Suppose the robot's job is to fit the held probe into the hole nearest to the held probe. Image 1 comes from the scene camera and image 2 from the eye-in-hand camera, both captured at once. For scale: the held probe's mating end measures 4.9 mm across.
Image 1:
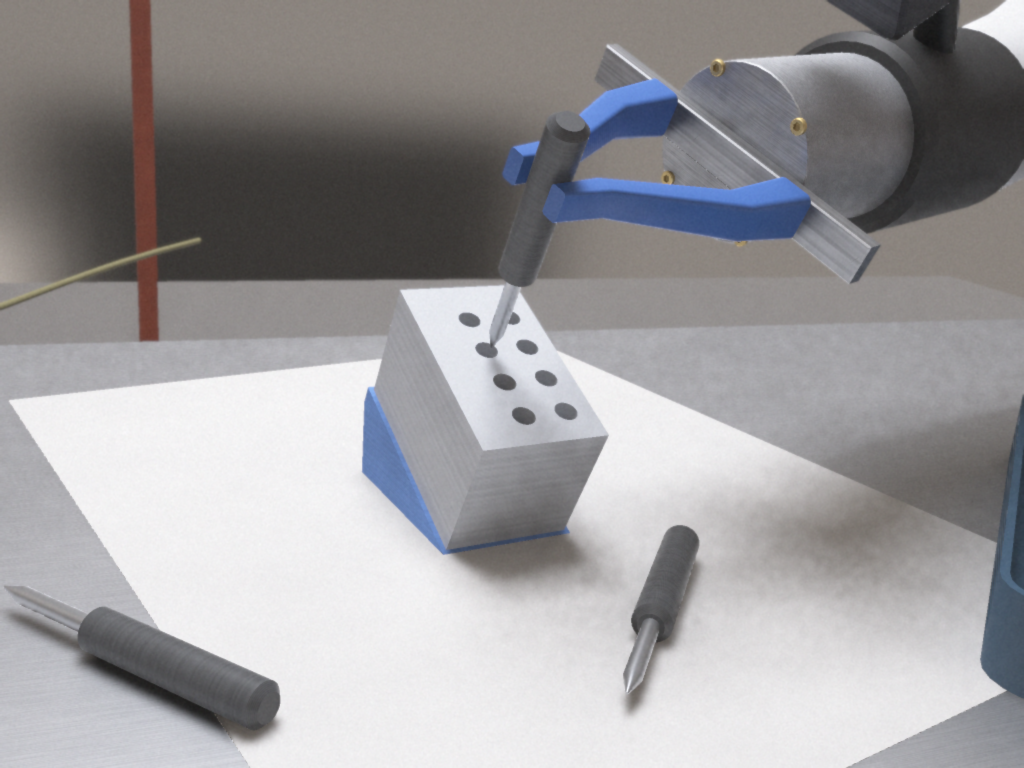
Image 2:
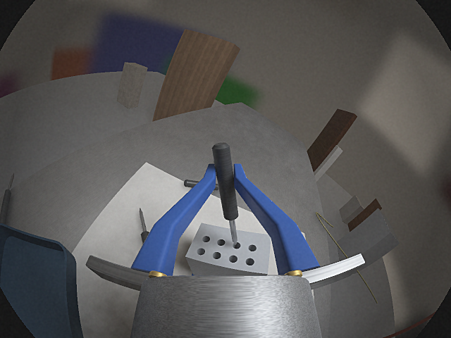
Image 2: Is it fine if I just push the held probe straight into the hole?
Not yet. Tilt the held probe's tail end 9° right and 8° closer to the camera, pivoting on its tip. Then guide it straight in.
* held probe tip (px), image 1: (491, 346)
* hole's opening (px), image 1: (486, 350)
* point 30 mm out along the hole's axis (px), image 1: (512, 275)
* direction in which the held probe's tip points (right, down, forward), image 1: [-0.23, 0.59, 0.77]
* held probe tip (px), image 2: (235, 245)
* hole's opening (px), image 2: (236, 245)
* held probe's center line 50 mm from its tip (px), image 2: (228, 200)
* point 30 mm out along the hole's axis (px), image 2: (238, 225)
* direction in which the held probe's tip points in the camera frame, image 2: [0.14, 0.92, 0.36]
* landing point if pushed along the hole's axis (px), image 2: (235, 246)
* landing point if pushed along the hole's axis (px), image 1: (490, 351)

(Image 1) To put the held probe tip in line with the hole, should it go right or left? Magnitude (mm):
left, 1 mm
